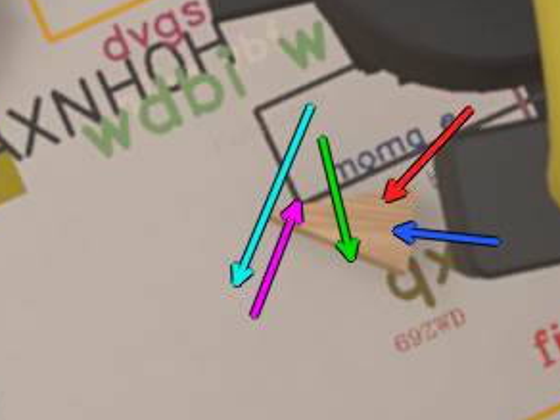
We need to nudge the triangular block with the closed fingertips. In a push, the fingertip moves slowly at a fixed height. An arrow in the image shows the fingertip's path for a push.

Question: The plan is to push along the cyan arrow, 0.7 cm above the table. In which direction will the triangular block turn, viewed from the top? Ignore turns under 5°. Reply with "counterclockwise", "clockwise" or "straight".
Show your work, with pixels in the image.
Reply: The push goes from (310, 107) to (236, 282).
In the image, it goes mostly down.
The center of mass is at (360, 226).
The push's line passes left of the center of mass.
Pushing down, left of the center of mass, turns it counterclockwise.
Answer: counterclockwise
